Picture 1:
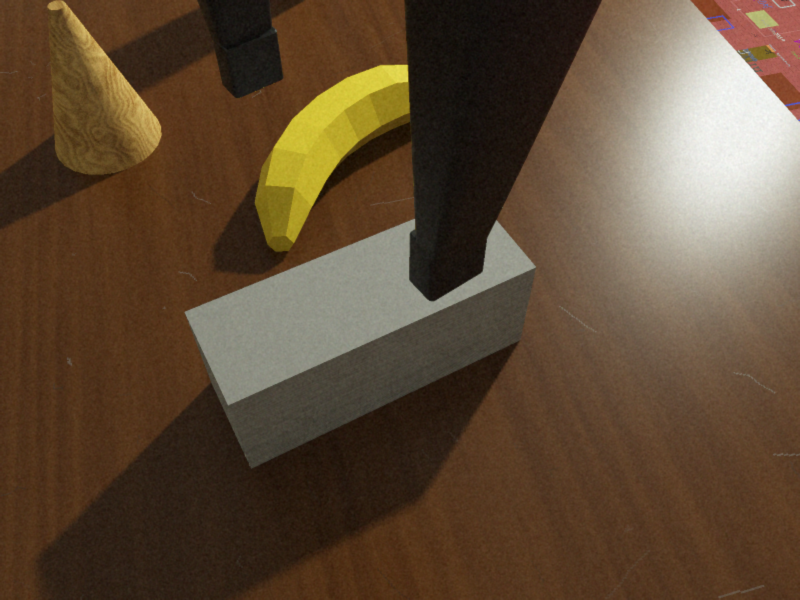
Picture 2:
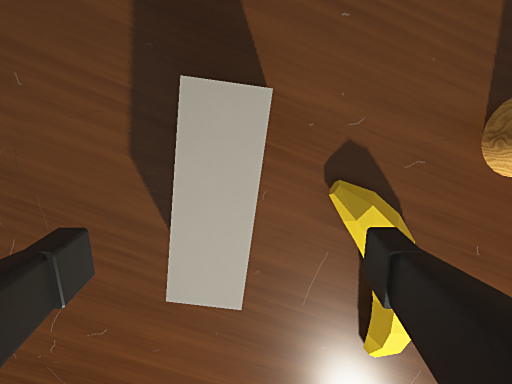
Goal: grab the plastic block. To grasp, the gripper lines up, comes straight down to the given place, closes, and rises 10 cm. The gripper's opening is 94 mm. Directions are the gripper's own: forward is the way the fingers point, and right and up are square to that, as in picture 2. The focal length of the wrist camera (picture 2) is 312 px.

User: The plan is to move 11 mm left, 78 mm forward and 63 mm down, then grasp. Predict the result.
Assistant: It slips out as the fingers close.
